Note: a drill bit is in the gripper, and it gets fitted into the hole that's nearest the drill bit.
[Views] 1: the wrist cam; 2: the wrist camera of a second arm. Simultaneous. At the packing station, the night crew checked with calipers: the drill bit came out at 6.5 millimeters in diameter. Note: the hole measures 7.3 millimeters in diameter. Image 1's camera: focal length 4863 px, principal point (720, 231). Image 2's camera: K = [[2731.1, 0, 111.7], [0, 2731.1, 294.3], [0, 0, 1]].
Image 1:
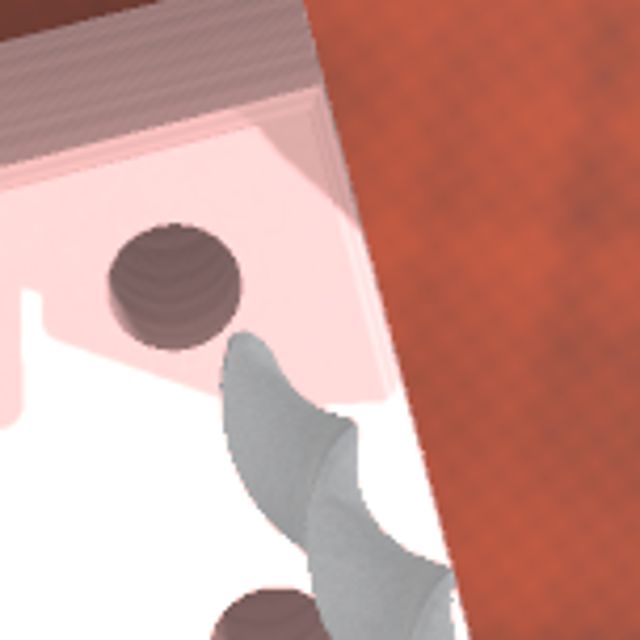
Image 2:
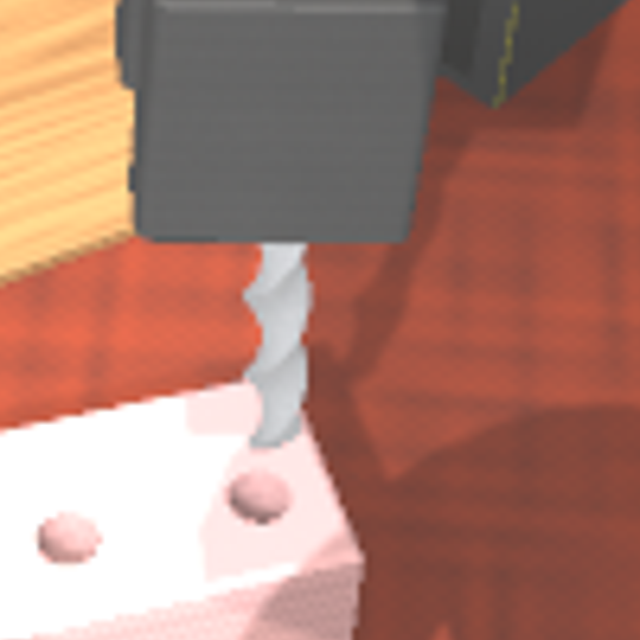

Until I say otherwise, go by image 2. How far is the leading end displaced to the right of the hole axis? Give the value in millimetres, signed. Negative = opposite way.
1.0
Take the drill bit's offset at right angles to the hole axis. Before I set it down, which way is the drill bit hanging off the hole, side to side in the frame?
Right
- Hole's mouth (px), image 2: (259, 497)
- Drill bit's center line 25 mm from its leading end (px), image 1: (393, 605)
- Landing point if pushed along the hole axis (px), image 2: (265, 522)
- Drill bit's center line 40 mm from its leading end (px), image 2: (277, 246)
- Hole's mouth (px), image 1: (174, 287)
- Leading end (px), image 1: (257, 384)
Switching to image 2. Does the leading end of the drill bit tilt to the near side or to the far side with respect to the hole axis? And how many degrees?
Far side, 12°
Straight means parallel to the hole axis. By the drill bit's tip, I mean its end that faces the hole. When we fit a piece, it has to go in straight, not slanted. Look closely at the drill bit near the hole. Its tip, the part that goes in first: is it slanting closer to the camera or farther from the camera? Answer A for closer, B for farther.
B
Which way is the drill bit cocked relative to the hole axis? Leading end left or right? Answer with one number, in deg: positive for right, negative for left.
2
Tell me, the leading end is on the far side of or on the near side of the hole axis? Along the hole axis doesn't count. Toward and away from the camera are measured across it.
Near side
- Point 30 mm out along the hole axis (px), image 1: (201, 503)
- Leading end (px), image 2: (274, 436)
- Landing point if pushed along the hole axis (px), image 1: (240, 277)
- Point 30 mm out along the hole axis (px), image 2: (275, 324)
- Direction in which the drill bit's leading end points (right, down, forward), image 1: [-0.33, -0.38, 0.86]
